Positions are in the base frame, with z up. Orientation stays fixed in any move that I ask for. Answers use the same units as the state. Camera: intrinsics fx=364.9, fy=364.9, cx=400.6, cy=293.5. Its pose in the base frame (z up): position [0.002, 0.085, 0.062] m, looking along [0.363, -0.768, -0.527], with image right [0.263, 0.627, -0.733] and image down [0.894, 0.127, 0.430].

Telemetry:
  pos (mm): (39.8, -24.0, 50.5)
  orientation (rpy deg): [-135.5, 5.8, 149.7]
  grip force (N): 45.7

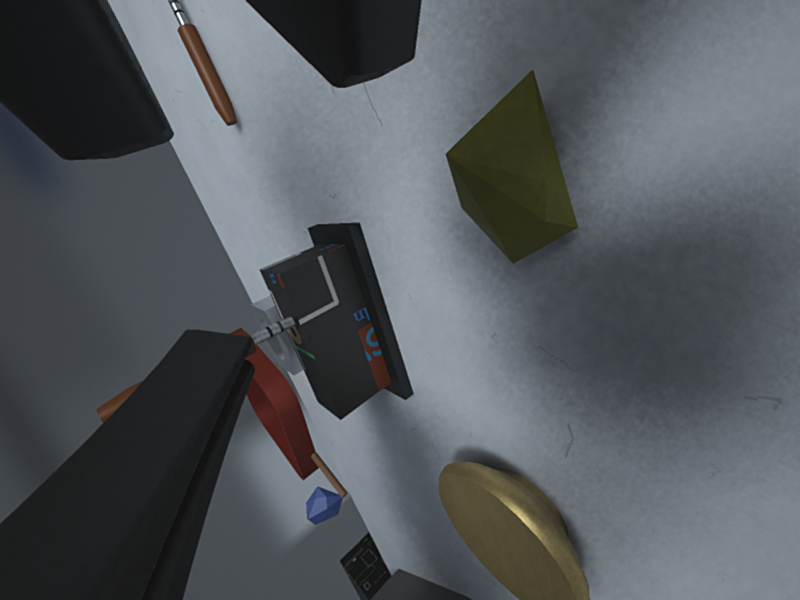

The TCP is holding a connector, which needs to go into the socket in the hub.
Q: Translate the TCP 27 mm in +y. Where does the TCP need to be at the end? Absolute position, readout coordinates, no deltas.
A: (39.8, 3.0, 50.5)
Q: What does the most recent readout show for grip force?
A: 45.7 N
